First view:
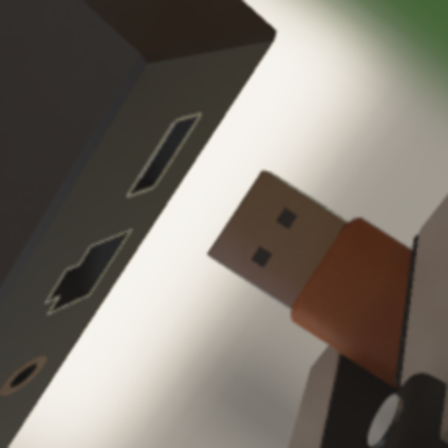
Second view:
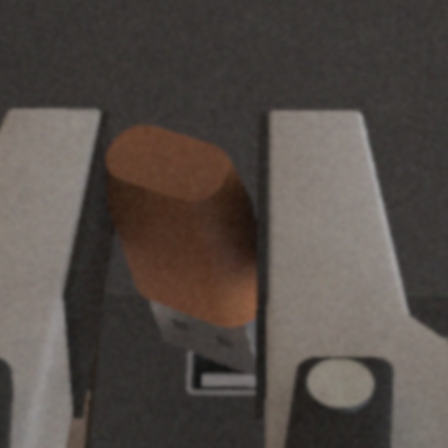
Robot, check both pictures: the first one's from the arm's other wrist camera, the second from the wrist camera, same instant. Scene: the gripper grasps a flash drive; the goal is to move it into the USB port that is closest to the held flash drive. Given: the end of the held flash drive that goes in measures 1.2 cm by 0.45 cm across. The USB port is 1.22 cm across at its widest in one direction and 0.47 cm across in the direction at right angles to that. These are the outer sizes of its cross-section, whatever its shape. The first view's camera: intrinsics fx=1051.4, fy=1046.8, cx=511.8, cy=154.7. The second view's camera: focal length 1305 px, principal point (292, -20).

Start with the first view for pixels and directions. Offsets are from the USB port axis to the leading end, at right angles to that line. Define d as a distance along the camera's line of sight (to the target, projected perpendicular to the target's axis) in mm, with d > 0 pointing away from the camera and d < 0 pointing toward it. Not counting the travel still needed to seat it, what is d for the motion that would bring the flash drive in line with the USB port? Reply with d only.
3
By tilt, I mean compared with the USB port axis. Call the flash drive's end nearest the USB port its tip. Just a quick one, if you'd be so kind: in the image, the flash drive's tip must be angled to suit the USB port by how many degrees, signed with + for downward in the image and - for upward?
-10°
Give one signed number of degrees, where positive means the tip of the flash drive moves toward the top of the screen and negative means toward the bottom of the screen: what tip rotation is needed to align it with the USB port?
10
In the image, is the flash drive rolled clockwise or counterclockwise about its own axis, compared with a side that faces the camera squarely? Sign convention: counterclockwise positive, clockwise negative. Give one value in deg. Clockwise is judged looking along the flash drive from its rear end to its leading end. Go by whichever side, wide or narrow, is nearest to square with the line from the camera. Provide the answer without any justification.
+6
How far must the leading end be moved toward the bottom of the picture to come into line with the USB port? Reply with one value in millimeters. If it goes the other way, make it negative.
+1
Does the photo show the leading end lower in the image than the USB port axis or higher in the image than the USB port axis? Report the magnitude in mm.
Higher, 1 mm
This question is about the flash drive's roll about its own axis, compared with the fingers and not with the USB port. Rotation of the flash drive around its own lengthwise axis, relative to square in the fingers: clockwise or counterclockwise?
Clockwise
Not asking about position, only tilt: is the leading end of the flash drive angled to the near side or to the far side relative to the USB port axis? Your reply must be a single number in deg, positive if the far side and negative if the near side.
-2
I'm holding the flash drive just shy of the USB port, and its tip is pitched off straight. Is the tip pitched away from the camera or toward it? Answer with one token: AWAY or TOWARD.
TOWARD
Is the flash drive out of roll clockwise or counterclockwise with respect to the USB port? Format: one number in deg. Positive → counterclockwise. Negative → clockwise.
-25
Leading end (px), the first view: (238, 212)
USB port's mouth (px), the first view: (164, 154)
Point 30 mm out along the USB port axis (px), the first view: (341, 321)
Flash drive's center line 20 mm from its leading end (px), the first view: (380, 303)
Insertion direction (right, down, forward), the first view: [-0.74, -0.66, 0.12]
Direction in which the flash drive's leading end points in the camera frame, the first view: [-0.85, -0.53, 0.06]
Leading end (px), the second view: (220, 342)
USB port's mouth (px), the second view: (243, 370)
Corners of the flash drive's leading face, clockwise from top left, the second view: (181, 307), (278, 343), (260, 379), (162, 341)
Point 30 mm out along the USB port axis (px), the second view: (241, 257)
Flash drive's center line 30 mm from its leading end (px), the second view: (172, 180)
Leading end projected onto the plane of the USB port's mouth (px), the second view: (222, 384)
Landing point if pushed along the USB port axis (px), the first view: (164, 143)
